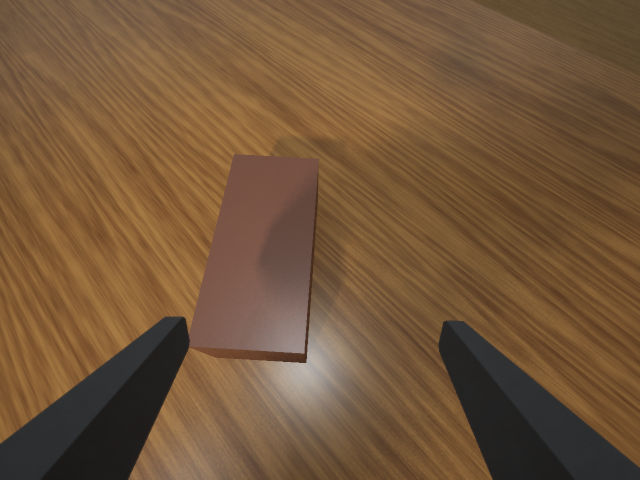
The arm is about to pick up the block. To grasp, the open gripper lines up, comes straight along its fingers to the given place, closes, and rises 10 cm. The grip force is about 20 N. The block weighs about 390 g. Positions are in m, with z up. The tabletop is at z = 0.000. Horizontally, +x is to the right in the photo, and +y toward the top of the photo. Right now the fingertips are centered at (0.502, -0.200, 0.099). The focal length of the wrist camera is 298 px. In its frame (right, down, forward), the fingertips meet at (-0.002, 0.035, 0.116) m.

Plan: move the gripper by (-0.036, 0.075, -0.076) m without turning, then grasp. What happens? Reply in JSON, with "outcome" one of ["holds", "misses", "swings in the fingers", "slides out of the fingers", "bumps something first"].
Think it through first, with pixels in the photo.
Open fingertips: (198, 244) and (333, 246)
Their height above the table: 0.023 m
Way in: clear.
The fingers overlap it by 0.054 m from their tips.
Width at the pads: 0.063 m
Once gripped, the pads press on it head-on.
Weight: about 390 g
Center of mass: (268, 254)
The pads can hold that.
Answer: {"outcome": "holds"}

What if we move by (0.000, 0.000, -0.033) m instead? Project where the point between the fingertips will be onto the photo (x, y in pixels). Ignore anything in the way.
(314, 344)

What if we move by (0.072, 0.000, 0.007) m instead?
(509, 328)

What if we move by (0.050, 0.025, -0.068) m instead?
(393, 311)

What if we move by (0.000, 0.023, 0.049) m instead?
(316, 213)
